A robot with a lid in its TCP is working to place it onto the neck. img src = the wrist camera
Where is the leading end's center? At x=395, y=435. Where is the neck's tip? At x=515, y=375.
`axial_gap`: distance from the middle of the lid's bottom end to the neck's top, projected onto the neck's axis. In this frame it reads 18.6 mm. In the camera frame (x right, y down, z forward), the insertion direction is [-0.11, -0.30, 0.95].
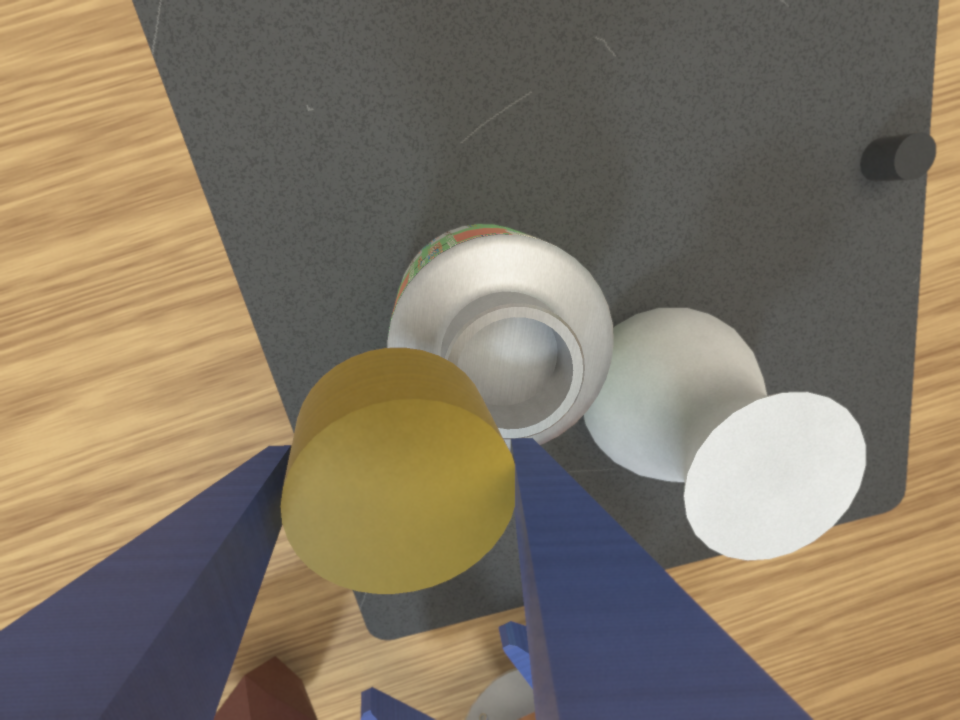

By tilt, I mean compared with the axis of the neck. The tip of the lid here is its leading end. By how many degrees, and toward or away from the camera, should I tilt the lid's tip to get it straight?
6 degrees, away from the camera.

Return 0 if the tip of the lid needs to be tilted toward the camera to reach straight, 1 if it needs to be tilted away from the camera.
1

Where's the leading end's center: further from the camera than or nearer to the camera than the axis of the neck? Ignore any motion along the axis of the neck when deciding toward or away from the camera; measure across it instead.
Further

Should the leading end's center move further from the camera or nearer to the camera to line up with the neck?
Nearer
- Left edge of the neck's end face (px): x=446, y=387
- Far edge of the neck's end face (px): x=523, y=436
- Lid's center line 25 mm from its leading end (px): x=404, y=495
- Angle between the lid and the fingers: 12°
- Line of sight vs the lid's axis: 31°
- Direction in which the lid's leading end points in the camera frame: [-0.23, -0.38, 0.90]
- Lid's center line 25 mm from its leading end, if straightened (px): x=389, y=488
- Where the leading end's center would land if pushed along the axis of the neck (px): x=398, y=406
